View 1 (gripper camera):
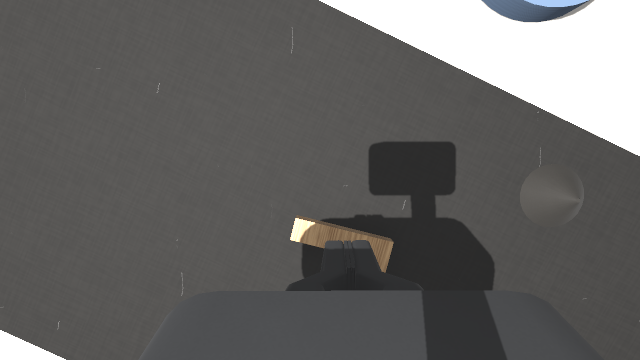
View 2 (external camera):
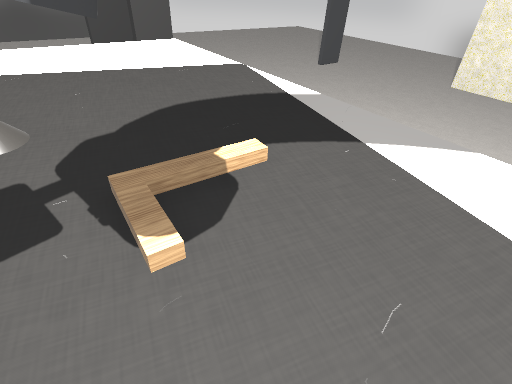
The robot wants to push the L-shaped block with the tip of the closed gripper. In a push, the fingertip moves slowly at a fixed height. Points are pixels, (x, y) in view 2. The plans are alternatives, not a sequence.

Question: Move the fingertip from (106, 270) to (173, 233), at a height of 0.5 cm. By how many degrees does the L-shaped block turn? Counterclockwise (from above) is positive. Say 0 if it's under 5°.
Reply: 20

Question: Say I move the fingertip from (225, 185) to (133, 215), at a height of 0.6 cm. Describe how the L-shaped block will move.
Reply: It slides, and turns clockwise by about 5° (seen from above).

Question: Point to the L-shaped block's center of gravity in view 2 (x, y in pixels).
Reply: (182, 183)

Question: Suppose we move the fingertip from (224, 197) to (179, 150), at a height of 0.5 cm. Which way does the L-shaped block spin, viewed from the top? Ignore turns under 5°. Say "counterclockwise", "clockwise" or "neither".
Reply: counterclockwise

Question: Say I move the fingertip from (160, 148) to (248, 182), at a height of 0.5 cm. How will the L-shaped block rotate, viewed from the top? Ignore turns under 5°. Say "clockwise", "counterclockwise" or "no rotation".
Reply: clockwise

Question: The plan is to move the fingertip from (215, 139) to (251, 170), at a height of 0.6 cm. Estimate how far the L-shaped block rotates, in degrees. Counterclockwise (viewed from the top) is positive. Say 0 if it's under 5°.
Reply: -32

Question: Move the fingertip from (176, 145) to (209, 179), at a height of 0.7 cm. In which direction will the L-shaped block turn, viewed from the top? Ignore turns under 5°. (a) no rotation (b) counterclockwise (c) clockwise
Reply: c

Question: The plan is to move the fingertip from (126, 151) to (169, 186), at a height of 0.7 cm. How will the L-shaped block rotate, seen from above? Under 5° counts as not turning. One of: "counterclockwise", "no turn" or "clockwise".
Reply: counterclockwise

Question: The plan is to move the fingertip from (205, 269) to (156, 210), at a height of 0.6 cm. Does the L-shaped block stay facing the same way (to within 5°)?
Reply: No.
